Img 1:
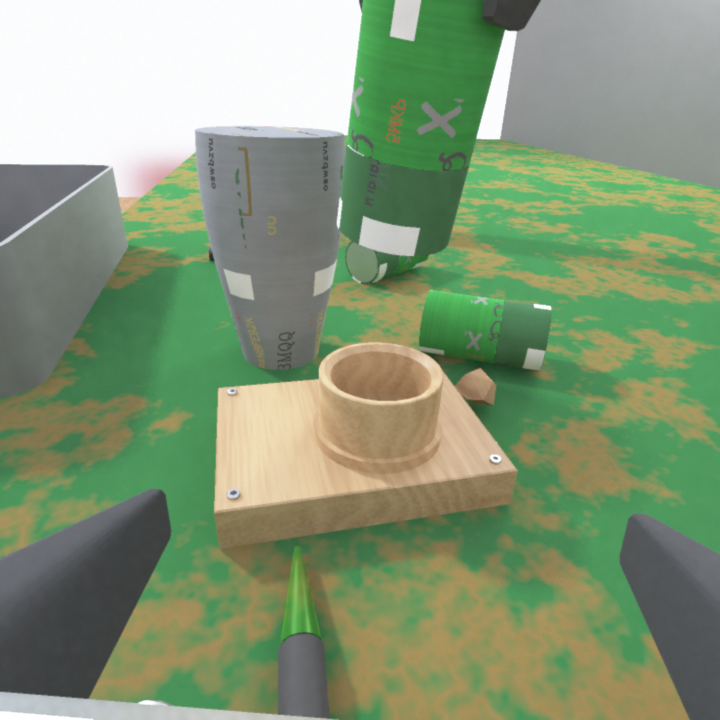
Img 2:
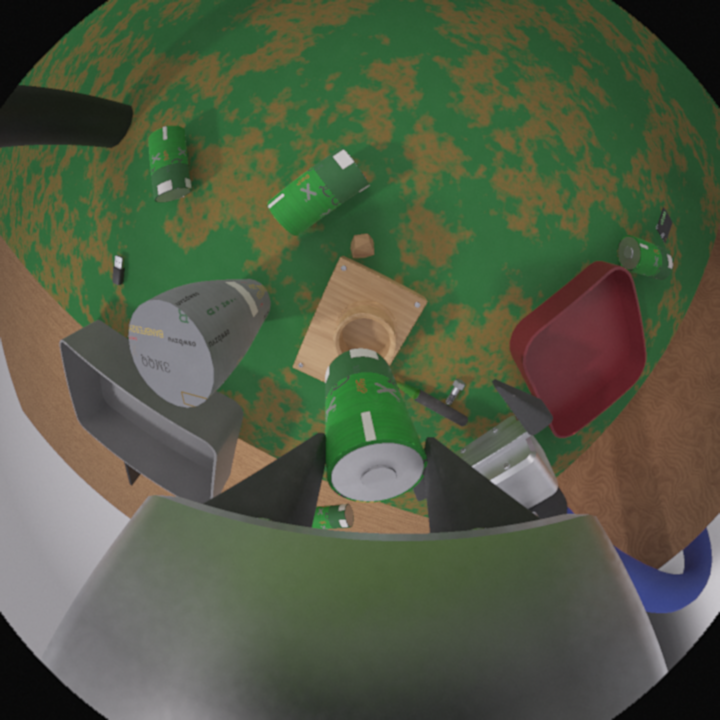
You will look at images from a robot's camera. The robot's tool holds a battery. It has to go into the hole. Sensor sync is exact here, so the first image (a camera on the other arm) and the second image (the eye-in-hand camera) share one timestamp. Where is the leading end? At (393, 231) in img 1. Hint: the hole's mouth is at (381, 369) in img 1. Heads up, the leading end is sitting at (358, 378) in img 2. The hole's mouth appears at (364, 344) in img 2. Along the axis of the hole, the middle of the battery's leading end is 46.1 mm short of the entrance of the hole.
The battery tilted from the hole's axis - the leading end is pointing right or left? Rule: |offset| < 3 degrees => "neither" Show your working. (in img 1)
Leading end at (393, 231)
50 mm back along its center line: (431, 27)
If it were straight, that would be at (406, 25)
The difference has a component of 24.3 px right
At about 4.23 px/mm, that's 24.3 / 4.23 = 5.7 mm
Its tail end leans asin(5.7 / 50) = 7° that way, so its leading end points left
Answer: Left
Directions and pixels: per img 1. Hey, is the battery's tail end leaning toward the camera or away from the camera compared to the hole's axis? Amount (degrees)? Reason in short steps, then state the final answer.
If it were straight, the battery would be seen about 76° from end-on
It's seen about 68° from end-on
Its tail end leans 76 - 68 = 8° toward the camera, so its leading end points away from the camera
Answer: Toward, 8 degrees
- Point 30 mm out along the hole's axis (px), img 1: (386, 284)
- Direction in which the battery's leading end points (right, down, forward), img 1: [-0.14, 0.79, 0.60]
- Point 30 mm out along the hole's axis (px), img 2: (360, 365)
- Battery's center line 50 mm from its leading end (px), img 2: (373, 451)
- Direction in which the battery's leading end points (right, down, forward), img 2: [-0.11, -0.46, 0.88]
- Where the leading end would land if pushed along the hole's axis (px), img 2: (364, 342)
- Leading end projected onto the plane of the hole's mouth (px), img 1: (383, 368)
